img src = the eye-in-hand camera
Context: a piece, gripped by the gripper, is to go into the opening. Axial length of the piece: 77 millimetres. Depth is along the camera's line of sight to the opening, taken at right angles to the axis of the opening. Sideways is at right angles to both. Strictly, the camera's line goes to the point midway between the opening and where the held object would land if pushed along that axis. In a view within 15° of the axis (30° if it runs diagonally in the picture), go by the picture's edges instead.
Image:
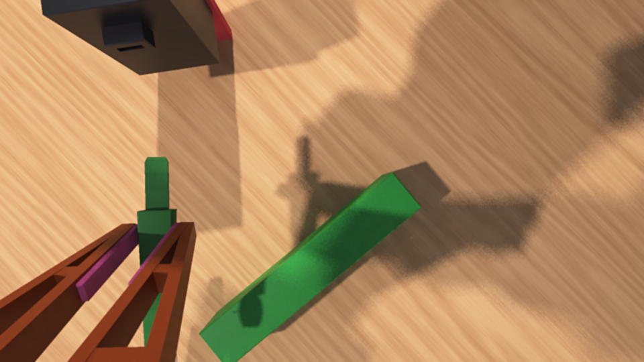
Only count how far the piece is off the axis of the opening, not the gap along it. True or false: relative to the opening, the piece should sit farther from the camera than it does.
False

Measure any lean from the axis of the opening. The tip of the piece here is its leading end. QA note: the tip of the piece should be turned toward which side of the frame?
Left

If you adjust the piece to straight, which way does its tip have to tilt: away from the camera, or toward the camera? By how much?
Away from the camera, 3 degrees

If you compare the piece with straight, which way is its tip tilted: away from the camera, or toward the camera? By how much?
Toward the camera, 3 degrees

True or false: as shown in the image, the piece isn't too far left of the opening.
True

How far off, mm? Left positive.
-3 mm

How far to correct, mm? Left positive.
3 mm
